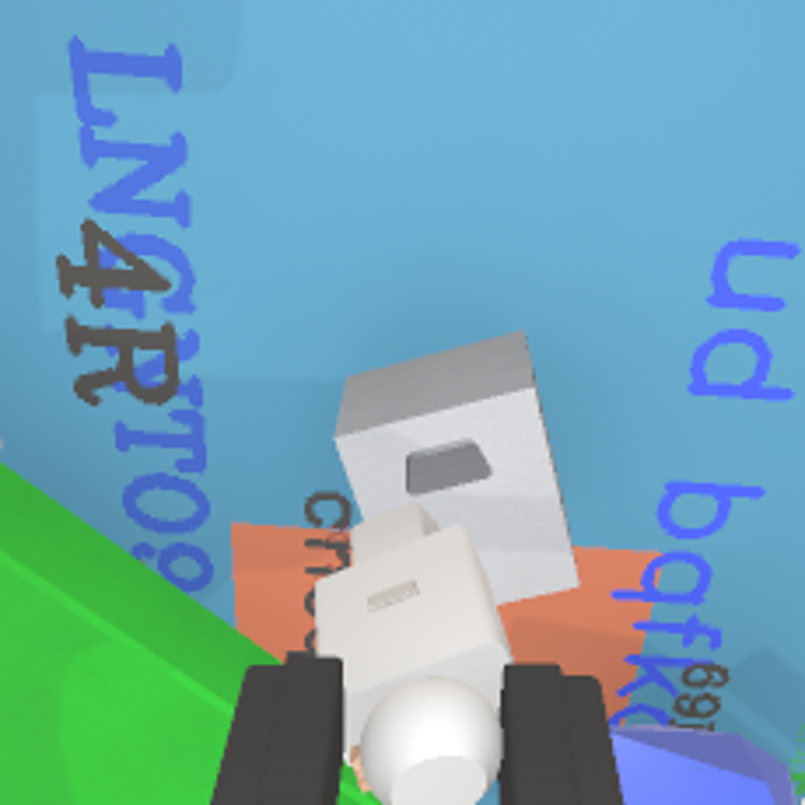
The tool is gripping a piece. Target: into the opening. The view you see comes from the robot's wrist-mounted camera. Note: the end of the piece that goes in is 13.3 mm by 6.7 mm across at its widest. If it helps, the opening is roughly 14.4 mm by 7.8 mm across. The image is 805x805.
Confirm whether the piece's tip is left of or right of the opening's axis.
left

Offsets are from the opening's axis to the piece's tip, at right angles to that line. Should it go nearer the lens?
No

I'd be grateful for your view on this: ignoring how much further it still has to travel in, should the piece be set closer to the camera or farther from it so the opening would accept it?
farther

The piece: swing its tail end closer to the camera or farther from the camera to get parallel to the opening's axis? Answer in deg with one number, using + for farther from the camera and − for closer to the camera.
3

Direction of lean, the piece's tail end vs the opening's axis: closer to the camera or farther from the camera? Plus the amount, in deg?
3 deg closer

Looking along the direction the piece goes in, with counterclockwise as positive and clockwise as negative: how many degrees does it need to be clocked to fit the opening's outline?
-6°

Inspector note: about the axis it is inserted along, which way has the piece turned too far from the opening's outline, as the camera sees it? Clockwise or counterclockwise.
counterclockwise

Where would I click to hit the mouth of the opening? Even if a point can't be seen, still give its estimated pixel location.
(444, 466)

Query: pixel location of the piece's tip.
(391, 532)

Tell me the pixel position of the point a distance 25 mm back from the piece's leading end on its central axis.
(409, 629)

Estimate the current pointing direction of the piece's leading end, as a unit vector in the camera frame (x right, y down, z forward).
[-0.11, -0.55, 0.83]

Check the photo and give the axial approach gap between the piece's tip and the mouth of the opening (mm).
24.7

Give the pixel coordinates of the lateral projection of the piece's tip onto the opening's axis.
(444, 545)

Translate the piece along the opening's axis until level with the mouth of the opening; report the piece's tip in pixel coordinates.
(398, 454)
